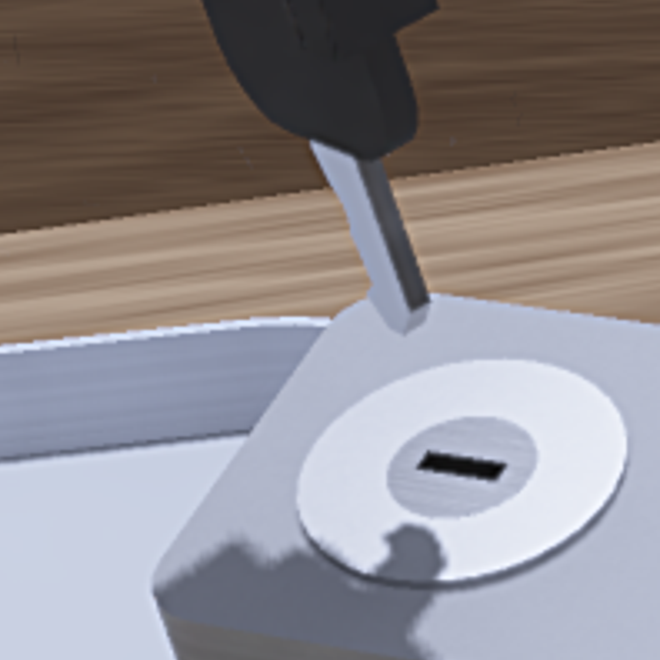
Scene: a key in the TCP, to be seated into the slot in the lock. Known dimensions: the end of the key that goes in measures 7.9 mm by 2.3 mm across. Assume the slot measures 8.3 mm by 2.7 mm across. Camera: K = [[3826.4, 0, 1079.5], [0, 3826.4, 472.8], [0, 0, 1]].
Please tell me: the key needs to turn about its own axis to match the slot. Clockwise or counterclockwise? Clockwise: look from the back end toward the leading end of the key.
Counterclockwise
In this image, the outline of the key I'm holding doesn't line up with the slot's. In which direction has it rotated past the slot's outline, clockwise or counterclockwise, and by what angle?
Clockwise, 28°.
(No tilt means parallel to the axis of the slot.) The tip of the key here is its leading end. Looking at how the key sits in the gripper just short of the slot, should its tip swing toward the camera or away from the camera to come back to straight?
Its tip should swing 11° away from the camera.
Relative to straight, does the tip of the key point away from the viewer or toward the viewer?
toward
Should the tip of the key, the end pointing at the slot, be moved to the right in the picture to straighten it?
No
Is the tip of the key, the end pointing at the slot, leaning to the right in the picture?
Yes
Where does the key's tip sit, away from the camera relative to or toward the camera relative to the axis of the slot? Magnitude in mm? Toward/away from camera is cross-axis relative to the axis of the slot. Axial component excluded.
Away, 1 mm
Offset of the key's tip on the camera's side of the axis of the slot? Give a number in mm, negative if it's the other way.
-1
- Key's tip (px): [407, 326]
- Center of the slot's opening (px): [462, 466]
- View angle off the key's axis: 64°
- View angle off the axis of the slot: 50°
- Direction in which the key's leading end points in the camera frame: [0.22, 0.83, 0.51]
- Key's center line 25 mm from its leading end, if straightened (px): [343, 97]
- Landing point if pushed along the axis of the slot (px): [445, 462]
